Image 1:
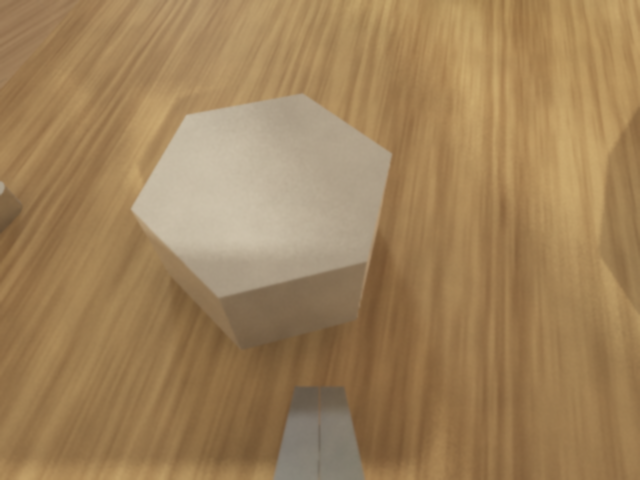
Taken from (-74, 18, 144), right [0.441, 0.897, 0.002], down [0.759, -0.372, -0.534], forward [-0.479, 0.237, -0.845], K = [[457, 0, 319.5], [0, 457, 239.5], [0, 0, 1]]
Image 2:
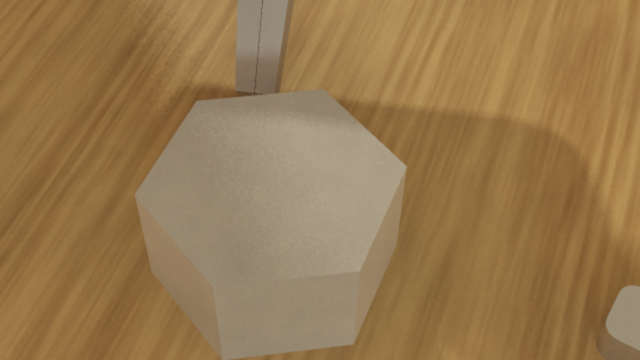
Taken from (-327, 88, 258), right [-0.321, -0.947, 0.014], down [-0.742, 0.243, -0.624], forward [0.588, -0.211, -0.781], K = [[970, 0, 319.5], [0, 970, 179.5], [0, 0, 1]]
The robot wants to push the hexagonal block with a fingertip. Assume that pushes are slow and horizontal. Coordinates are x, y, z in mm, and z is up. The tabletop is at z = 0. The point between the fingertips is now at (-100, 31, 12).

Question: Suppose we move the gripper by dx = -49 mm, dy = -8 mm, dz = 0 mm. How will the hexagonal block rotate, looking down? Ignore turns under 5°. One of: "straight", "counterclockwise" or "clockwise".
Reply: clockwise

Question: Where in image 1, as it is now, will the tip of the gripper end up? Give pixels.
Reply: (230, 279)

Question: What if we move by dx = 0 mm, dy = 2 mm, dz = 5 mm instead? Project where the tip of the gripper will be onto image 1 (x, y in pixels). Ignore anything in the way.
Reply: (325, 399)

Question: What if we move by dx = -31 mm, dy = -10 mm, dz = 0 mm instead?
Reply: (245, 327)
